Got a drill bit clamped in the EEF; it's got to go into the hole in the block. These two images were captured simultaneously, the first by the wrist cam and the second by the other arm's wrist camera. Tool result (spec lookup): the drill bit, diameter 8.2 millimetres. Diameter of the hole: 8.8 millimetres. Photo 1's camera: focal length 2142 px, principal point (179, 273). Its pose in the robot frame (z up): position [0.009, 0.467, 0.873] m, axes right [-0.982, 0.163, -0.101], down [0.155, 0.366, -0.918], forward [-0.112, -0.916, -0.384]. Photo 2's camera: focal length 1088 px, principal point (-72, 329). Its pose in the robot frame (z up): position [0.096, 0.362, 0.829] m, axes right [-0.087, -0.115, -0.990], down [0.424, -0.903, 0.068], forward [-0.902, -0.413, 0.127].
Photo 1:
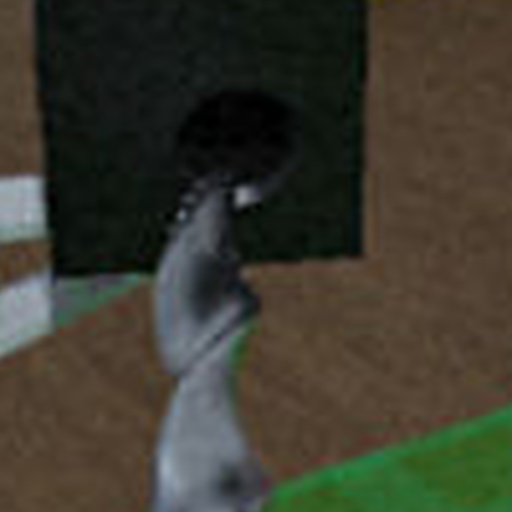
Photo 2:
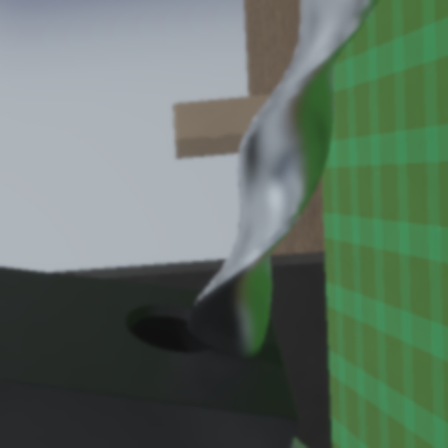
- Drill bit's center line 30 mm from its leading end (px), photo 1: (212, 450)
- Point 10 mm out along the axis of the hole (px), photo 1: (254, 212)
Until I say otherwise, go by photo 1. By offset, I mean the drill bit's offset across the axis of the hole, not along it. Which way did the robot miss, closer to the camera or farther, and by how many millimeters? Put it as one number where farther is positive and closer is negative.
+4 mm
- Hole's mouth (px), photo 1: (238, 147)
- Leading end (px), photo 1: (208, 205)
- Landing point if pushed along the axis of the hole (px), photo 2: (220, 344)
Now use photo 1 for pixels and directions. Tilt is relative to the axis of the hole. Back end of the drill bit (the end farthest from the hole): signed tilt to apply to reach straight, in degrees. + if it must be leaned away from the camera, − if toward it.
-2°
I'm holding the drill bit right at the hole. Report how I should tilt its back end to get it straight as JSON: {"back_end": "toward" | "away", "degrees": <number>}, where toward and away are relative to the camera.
{"back_end": "toward", "degrees": 2}
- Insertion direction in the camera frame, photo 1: [-0.10, -0.54, 0.83]
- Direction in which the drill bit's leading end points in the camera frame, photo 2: [-0.10, 0.80, 0.59]
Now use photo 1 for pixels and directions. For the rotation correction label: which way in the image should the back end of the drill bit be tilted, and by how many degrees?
Right, 6°
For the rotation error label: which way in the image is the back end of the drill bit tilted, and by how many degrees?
Left, 6°
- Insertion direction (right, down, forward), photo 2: [-0.07, 0.86, 0.50]
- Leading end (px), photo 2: (221, 340)
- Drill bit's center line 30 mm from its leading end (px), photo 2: (306, 82)
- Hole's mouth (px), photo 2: (173, 327)
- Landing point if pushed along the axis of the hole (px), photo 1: (207, 202)
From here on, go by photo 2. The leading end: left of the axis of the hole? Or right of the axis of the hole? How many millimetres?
Right, 5 mm
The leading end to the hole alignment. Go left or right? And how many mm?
Left, 5 mm
